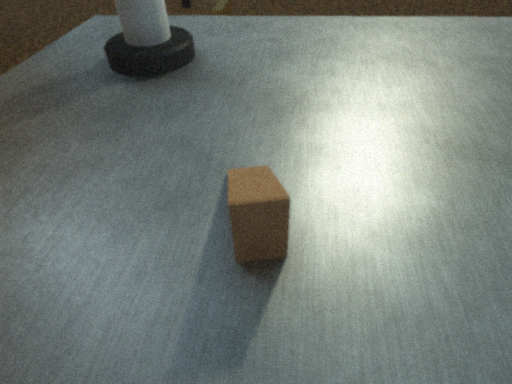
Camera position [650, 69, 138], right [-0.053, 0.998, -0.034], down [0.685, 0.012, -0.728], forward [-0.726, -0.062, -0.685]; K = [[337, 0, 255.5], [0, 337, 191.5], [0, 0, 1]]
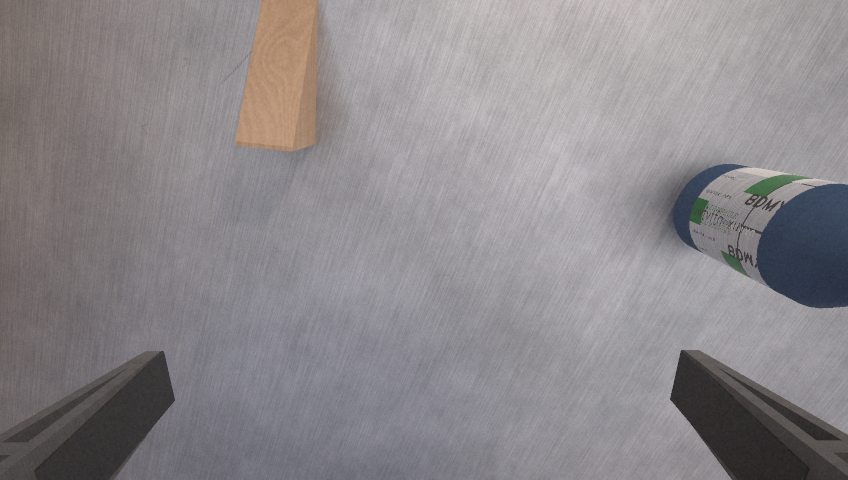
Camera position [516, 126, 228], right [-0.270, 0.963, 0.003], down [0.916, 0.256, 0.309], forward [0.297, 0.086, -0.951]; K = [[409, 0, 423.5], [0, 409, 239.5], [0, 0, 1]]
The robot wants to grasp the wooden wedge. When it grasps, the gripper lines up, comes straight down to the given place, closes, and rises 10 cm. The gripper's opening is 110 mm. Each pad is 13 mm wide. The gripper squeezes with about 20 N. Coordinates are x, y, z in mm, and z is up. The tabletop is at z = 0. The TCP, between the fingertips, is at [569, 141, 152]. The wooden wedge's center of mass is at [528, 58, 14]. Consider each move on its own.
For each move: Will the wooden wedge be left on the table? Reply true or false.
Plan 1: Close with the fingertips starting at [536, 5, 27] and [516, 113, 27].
false
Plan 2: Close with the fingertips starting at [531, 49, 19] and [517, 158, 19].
true
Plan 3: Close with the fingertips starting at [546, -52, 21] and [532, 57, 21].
true
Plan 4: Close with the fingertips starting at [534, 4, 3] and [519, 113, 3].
false
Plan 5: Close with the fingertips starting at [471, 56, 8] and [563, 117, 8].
true
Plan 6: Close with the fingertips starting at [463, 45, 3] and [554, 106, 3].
true
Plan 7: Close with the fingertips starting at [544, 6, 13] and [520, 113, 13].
false
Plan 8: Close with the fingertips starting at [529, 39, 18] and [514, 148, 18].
false
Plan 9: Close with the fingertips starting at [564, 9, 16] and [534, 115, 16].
false
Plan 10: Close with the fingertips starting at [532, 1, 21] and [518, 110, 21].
false
